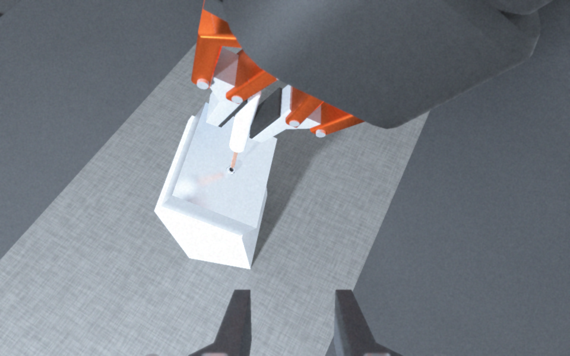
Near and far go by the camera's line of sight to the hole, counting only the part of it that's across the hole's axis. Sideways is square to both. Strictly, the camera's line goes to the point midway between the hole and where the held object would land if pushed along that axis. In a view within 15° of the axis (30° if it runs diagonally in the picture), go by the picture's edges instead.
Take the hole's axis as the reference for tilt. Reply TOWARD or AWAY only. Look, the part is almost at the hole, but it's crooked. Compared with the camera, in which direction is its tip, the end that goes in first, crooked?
AWAY

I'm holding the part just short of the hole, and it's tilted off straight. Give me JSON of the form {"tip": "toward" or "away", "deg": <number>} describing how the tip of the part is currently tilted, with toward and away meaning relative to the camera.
{"tip": "away", "deg": 11}

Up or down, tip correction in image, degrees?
Up 15°

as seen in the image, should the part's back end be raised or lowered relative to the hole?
it should be lowered.

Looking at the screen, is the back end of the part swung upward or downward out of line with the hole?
upward
